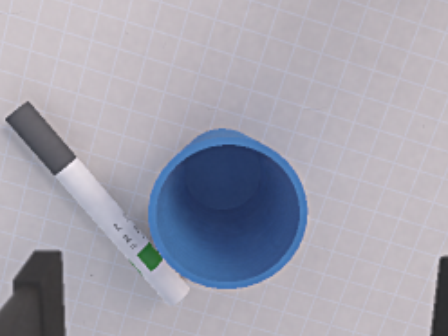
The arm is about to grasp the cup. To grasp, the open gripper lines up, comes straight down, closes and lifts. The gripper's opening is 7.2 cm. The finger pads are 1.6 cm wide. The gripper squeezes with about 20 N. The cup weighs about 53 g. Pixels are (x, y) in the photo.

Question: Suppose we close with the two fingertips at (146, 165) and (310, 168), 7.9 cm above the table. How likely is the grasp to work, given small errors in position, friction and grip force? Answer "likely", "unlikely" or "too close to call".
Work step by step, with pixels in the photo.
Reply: Way in: clear.
The fingers overlap it by 0.3 cm from their tips.
Width at the pads: 6.5 cm
Once gripped, the pads press on it about 20° from head-on.
Weight: about 53 g
Center of mass: (224, 189), 2.3 cm horizontally from the middle of where it's gripped
The pads can hold that.
Answer: likely
